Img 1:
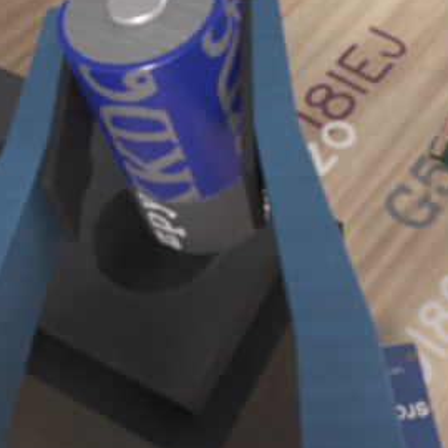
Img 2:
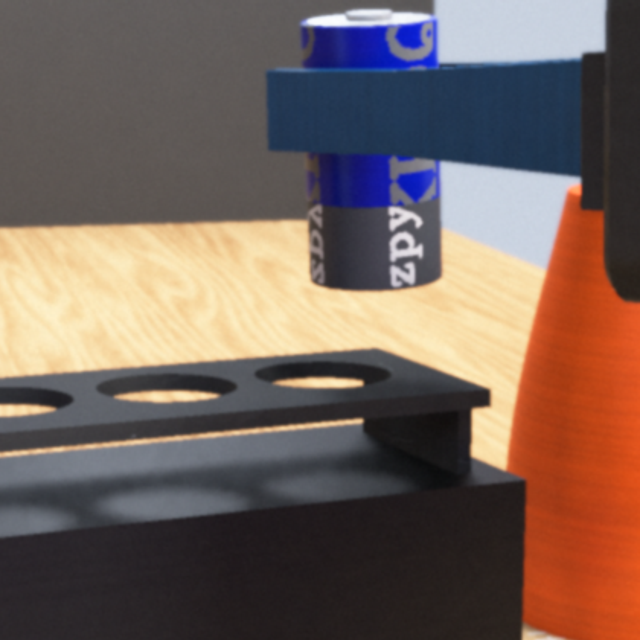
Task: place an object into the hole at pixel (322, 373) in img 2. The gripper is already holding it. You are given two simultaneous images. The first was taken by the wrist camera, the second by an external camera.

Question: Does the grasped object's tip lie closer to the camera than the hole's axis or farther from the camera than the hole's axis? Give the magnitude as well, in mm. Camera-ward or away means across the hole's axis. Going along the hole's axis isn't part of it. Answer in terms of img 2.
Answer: 9.4 mm farther
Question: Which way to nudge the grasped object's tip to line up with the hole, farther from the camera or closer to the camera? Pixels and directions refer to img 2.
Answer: Closer
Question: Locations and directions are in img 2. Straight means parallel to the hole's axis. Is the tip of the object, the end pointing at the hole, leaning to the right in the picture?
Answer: Yes
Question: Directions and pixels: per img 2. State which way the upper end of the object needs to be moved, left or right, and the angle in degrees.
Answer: Right, 2 degrees
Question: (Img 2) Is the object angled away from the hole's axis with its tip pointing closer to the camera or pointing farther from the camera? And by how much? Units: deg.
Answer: 3° farther
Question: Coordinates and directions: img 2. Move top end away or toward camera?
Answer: away
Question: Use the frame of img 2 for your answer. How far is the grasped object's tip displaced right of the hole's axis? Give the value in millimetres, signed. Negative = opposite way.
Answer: 10.2
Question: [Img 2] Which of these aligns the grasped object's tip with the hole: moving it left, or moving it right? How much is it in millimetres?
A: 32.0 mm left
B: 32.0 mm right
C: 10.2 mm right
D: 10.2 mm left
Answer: D
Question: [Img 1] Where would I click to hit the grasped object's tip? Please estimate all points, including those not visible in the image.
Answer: x=209, y=191
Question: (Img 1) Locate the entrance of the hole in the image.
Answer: x=156, y=232
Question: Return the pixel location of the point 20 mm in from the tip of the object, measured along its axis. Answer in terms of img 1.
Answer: x=184, y=126
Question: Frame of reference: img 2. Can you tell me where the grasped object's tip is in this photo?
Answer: x=376, y=279
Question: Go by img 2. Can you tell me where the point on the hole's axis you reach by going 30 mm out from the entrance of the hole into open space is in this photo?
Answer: x=323, y=219
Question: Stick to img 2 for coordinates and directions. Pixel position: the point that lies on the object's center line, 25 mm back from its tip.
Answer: x=372, y=151
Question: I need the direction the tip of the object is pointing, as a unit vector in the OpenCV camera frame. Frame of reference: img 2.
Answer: [0.04, 0.96, 0.29]
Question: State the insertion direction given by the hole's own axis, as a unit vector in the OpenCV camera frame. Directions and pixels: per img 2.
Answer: [0.00, 0.97, 0.23]
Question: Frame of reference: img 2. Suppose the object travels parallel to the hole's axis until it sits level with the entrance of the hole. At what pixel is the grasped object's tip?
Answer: x=375, y=365
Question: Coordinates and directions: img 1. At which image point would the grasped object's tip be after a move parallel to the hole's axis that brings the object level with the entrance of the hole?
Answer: x=222, y=241
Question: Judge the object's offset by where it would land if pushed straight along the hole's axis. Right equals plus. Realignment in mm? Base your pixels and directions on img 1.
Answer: -12.1 mm
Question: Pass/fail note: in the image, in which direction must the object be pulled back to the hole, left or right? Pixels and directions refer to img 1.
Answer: Left
